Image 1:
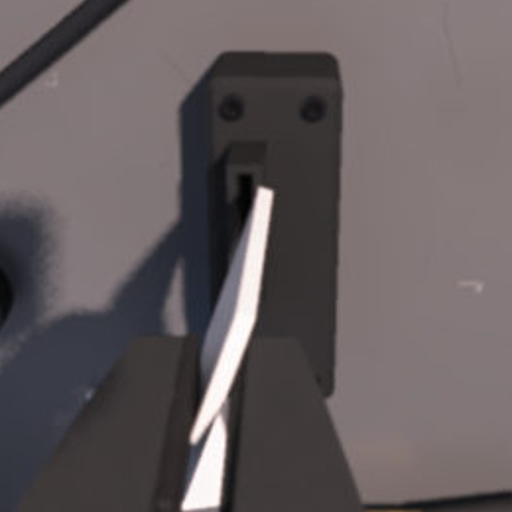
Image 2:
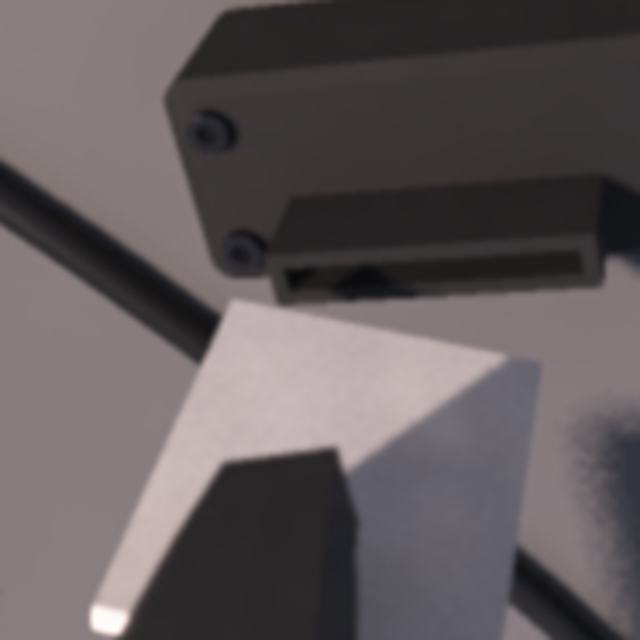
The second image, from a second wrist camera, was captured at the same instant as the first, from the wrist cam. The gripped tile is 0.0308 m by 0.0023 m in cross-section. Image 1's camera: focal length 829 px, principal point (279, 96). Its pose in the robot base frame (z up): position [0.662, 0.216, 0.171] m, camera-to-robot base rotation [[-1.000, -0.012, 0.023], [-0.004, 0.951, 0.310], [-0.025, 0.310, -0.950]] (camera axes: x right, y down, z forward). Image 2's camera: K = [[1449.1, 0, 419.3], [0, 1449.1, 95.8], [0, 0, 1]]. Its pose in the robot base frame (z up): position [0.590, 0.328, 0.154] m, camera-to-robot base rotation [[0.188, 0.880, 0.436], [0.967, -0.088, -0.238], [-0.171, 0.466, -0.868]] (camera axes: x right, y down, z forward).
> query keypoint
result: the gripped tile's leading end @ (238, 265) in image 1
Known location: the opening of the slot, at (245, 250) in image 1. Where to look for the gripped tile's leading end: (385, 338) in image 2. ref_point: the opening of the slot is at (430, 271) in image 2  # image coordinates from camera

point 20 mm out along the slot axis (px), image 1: (237, 309)
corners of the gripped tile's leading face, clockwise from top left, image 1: (259, 186), (272, 191), (218, 338), (206, 334)
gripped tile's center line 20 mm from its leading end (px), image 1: (225, 331)
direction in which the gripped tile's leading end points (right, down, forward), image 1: [0.05, -0.31, 0.95]
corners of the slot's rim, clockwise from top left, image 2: (282, 268), (580, 249), (584, 274), (289, 292)
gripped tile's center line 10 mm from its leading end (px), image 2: (364, 407)
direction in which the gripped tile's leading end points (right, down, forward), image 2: [0.17, -0.49, 0.86]
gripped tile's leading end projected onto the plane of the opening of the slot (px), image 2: (404, 277)
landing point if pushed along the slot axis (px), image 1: (242, 236)
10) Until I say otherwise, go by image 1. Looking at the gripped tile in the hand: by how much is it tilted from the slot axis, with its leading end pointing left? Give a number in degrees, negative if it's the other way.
-1
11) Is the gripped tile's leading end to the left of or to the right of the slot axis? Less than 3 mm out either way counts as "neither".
neither
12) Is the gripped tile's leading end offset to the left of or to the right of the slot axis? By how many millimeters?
0.9 mm left
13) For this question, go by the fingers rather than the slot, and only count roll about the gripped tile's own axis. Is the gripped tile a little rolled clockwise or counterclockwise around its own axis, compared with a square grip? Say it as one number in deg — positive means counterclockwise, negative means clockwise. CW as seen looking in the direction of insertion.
-18
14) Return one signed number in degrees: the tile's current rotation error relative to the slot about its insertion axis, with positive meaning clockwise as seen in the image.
18
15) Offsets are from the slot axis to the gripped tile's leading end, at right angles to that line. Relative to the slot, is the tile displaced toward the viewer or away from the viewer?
Toward the viewer
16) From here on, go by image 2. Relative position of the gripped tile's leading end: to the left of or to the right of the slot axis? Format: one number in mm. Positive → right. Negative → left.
-2.4
